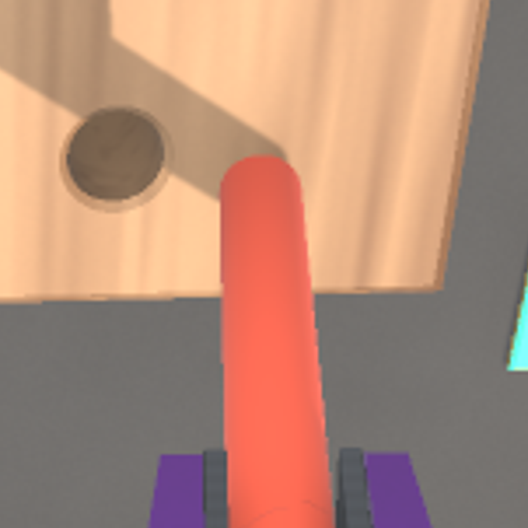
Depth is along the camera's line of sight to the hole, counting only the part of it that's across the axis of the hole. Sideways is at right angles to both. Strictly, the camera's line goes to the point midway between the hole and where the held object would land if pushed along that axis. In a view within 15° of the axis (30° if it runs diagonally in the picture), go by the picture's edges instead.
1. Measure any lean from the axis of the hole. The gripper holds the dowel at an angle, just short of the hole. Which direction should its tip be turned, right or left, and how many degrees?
Left, 9 degrees
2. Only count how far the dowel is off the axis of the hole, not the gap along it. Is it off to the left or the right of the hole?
right
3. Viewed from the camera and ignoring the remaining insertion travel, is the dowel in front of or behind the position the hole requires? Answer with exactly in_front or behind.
behind
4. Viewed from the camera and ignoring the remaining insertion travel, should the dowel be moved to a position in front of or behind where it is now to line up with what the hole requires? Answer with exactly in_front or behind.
in_front
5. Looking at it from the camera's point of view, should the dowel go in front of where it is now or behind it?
front
